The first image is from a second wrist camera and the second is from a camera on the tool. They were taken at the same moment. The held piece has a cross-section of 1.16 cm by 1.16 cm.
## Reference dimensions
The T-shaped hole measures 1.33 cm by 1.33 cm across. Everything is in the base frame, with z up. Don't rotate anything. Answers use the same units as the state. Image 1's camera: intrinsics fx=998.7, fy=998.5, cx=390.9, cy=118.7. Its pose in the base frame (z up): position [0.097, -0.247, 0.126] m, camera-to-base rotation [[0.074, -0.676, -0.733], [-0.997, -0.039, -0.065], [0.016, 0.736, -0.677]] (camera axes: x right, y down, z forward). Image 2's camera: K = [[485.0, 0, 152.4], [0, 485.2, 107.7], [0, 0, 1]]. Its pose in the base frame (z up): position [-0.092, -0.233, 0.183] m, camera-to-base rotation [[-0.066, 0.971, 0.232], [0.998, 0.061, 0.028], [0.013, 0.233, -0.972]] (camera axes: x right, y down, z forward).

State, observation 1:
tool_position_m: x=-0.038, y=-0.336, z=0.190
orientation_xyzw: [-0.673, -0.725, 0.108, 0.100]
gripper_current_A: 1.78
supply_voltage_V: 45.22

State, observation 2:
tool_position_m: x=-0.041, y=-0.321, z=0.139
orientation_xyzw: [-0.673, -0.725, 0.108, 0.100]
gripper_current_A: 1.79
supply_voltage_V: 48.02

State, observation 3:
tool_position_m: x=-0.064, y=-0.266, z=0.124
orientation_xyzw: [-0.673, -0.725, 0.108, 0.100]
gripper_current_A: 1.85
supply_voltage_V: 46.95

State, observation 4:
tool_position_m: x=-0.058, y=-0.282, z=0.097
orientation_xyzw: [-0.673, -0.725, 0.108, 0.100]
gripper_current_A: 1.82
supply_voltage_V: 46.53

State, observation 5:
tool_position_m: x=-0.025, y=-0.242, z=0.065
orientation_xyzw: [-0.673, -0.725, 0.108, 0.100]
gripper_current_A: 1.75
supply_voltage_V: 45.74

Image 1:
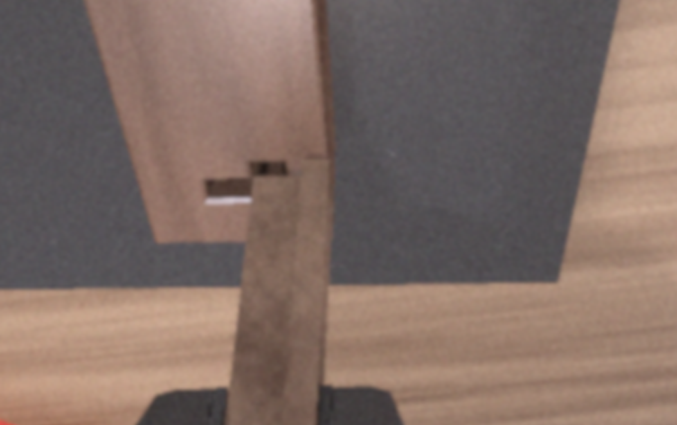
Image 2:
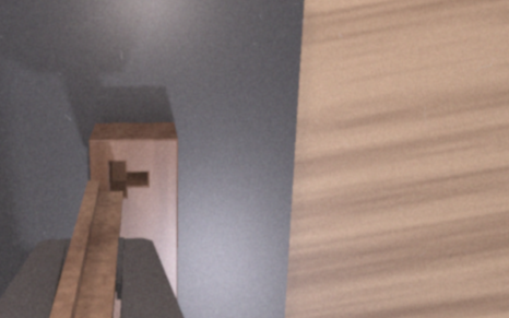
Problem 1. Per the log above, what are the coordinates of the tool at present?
x=-0.025, y=-0.242, z=0.065
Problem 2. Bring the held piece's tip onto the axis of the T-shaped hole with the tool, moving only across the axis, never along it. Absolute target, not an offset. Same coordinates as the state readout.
x=-0.031, y=-0.235, z=0.065
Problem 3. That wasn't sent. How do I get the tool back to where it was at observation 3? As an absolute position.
x=-0.064, y=-0.266, z=0.124
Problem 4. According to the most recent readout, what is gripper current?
1.75 A
